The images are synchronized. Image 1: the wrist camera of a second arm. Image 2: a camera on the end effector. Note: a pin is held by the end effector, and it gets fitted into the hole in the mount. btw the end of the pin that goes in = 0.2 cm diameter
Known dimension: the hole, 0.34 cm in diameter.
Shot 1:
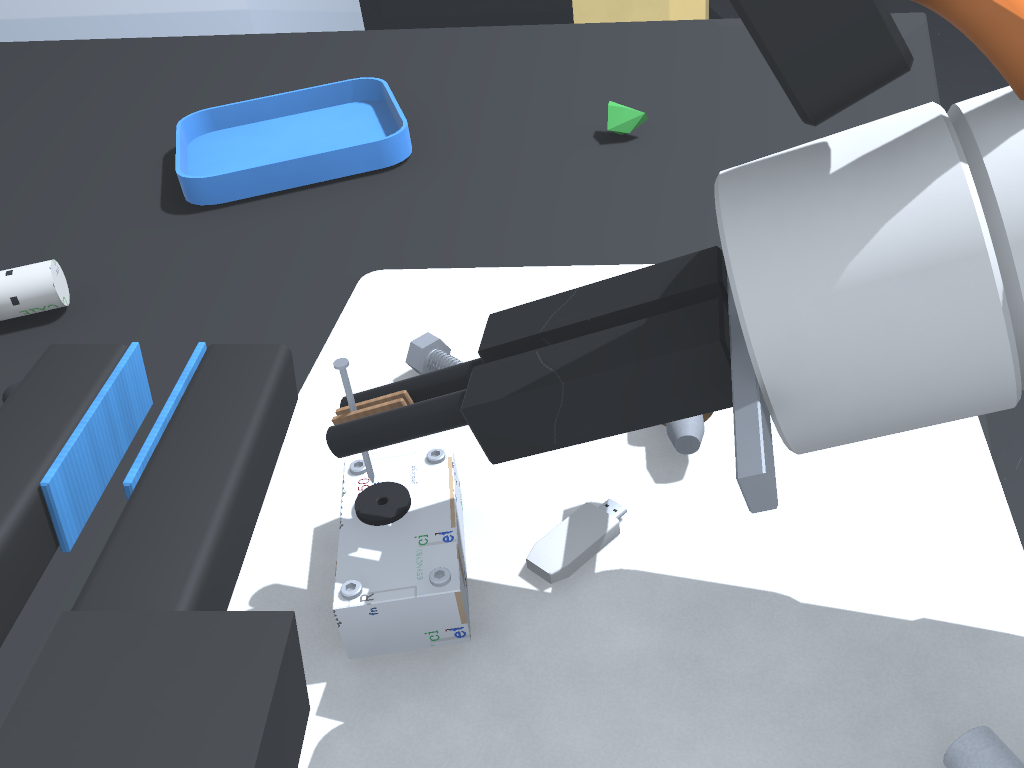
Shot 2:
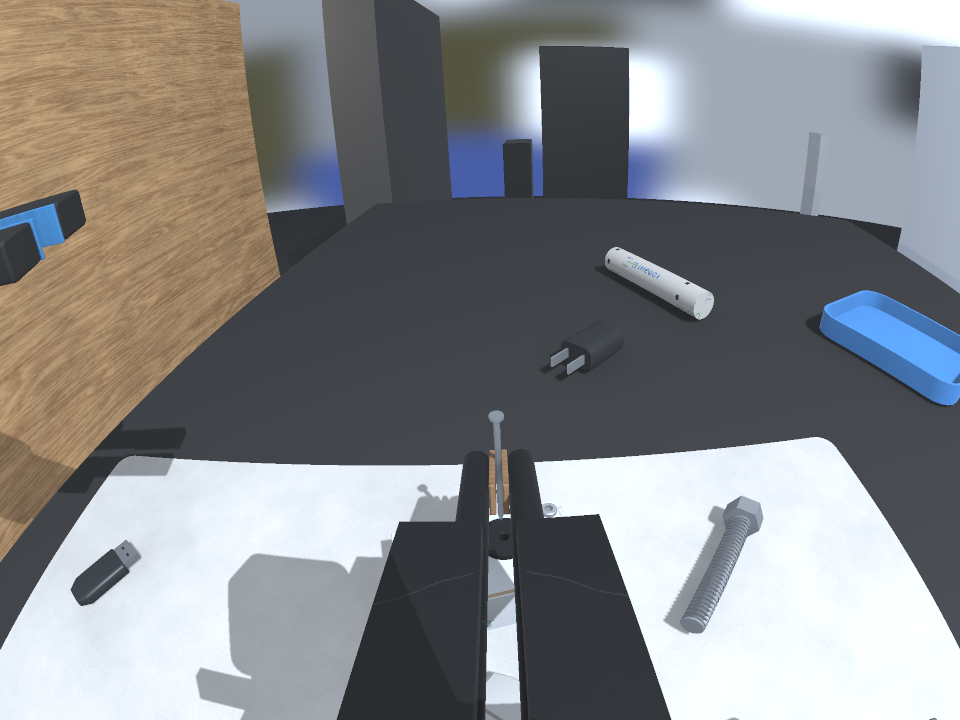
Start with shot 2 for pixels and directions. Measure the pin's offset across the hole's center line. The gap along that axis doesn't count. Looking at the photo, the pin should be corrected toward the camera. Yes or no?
Yes

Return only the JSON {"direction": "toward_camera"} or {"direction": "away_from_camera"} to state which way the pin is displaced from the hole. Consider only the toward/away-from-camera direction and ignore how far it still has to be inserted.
{"direction": "away_from_camera"}

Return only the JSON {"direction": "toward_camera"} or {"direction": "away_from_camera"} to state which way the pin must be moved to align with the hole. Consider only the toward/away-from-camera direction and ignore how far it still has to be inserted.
{"direction": "toward_camera"}

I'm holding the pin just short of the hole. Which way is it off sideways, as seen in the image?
Left.

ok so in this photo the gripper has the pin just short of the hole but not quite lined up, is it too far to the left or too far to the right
too far to the left

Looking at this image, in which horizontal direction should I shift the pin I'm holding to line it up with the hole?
To the right.
